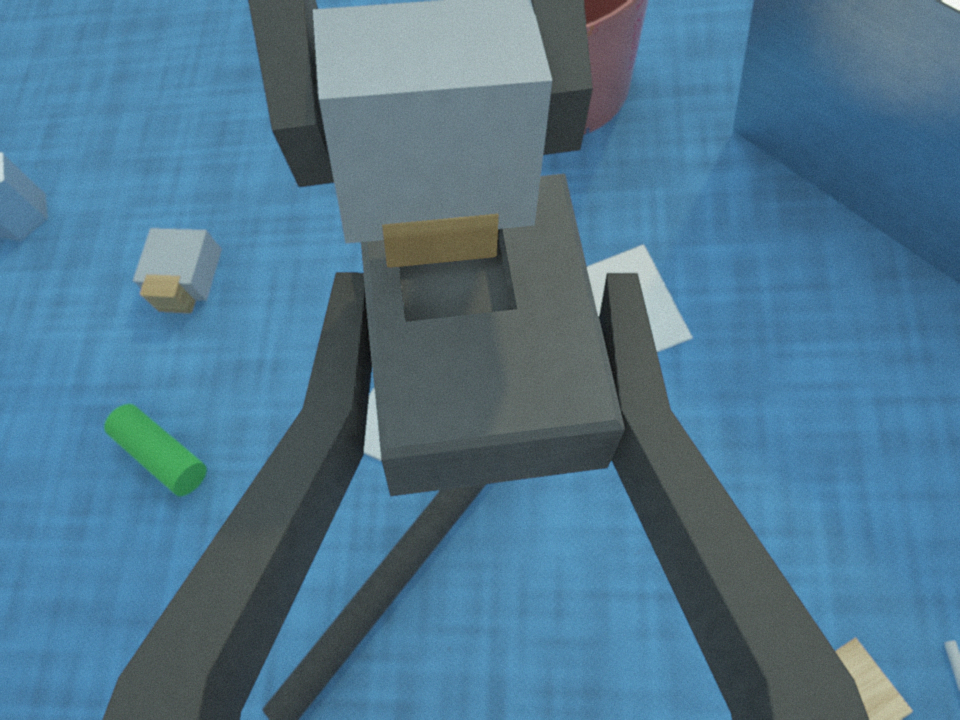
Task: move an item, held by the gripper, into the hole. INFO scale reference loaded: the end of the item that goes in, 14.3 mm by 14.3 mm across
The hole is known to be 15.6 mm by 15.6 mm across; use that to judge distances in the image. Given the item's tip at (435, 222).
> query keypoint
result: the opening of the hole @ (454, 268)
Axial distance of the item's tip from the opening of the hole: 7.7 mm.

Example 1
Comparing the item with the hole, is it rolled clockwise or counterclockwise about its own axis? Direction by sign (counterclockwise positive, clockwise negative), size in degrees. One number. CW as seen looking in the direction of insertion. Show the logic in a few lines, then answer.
Across its tip, its midline runs from (385, 226) to (485, 217)
Matched to the hole, that would run from (385, 226) to (485, 217)
So it's rolled about 0°
Answer: 0

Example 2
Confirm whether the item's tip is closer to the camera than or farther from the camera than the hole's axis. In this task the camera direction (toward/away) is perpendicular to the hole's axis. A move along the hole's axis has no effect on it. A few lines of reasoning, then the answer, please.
Tip at (435, 222), hole at (454, 268)
Gap along the axis ≈ 7.7 mm
Pushed straight in, it lands at (437, 254)
Its miss has a component of 14.4 px farther from the camera
Scale that way ≈ 5.88 px/mm
Offset = 14.4 / 5.88 = 2.4 mm
Answer: Farther

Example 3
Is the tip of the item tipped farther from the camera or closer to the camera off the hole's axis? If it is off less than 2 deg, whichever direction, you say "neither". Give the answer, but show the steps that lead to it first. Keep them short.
Tip at (435, 222)
20 mm back along its center line: (431, 110)
If it were straight, that would be at (430, 116)
The difference has a component of 7.1 px farther from the camera
At about 6.64 px/mm, that's 7.1 / 6.64 = 1.1 mm
Its tail end leans asin(1.1 / 20) = 3° that way, so its tip points closer to the camera
Answer: Closer

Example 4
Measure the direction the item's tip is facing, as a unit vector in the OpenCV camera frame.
[-0.03, 0.50, 0.87]
